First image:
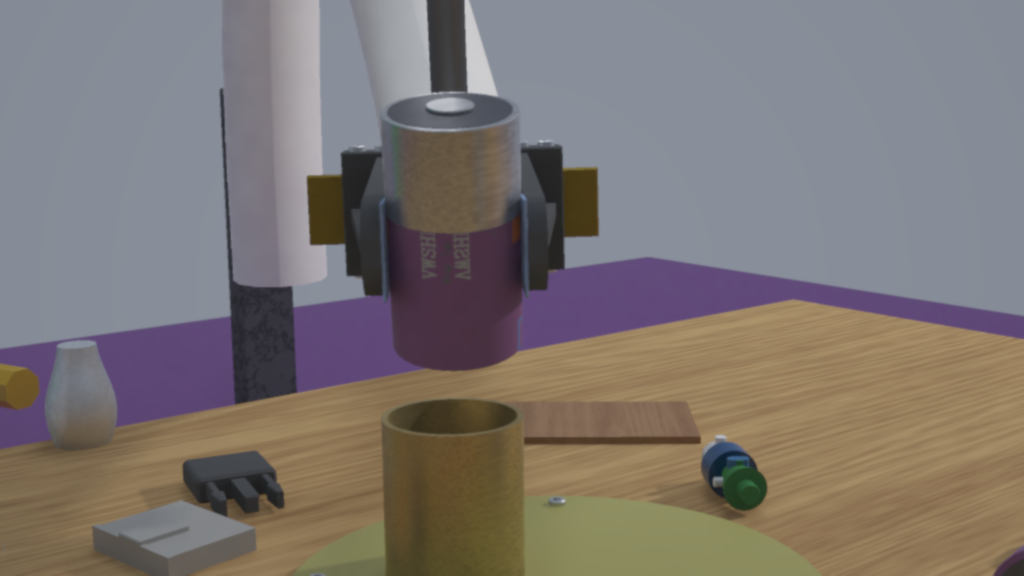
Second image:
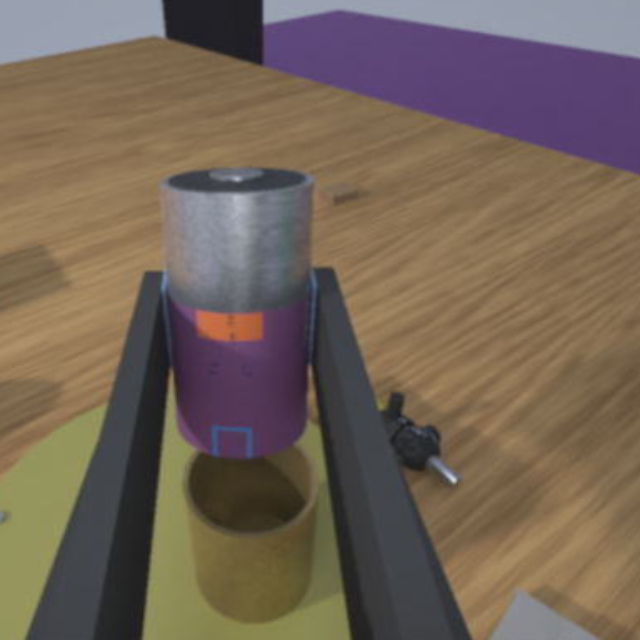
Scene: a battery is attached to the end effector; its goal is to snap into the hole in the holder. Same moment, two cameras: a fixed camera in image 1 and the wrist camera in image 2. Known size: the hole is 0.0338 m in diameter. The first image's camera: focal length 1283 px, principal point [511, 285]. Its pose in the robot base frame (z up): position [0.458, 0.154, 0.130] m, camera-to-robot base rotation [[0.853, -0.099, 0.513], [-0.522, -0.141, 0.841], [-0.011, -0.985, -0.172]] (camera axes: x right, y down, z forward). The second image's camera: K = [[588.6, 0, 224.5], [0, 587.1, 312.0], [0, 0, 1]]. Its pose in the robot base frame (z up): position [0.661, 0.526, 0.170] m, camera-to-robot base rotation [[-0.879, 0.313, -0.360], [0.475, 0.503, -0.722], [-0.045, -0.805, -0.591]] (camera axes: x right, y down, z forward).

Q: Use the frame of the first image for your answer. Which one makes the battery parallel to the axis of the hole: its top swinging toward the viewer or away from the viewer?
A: Away
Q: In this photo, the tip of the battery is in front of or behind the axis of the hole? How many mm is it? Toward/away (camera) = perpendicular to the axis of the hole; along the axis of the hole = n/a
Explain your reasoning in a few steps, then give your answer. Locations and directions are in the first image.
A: The first image: tip at [457, 342], hole at [452, 415]
The second image: tip at [241, 420], hole at [250, 477]
Let g be the gap along the axis, d the offset away from the first image's camera, and s the offset to the right in the first image
s ≈ 1.8 mm
In the first image it looks 18.6 mm out along the axis: 0.96 g + 0.27 d = 18.6
In the second image it looks 14.1 mm out along the axis: 0.62 g - 0.79 d = 14.1
Solving: g = 20.0 mm, d = -2.2 mm
=> In front, 2.2 mm
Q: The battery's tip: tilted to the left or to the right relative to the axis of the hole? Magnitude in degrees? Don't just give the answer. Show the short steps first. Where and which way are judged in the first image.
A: Tip at [457, 342]
50 mm back along its center line: [451, 154]
If it were straight, that would be at [454, 144]
The difference has a component of 3.0 px to the left
At about 4.11 px/mm, that's 3.0 / 4.11 = 0.7 mm
Its top leans asin(0.7 / 50) = 1° that way, so its tip points to the right
=> Right, 1°
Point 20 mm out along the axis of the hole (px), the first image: [451, 340]
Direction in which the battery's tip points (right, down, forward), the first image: [0.01, 0.91, 0.40]
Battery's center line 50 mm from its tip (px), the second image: [237, 228]
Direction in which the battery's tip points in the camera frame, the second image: [0.03, 0.92, 0.38]
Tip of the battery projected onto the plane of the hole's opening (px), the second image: [243, 470]
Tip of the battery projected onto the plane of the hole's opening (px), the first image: [459, 418]
